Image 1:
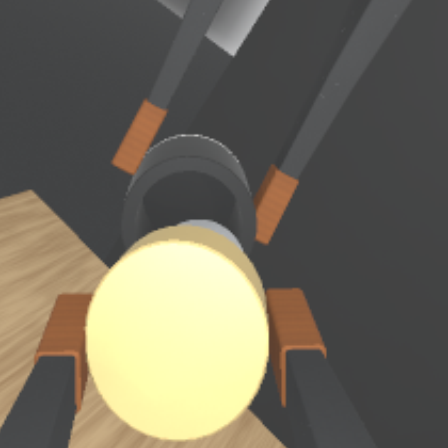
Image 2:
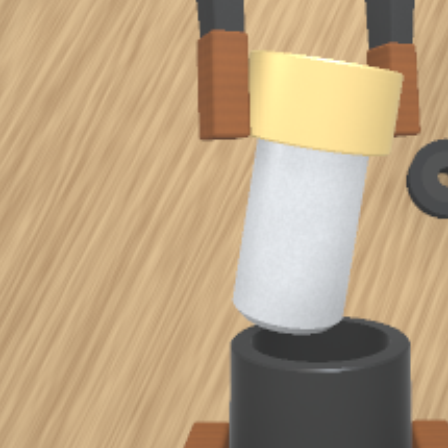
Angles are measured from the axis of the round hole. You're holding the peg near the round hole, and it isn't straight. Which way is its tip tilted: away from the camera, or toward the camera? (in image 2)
away
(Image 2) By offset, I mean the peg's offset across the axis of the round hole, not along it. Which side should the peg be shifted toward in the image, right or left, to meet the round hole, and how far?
Right, 7.2 mm
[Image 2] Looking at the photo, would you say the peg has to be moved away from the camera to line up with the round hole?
No
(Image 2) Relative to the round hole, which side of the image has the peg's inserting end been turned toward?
Left
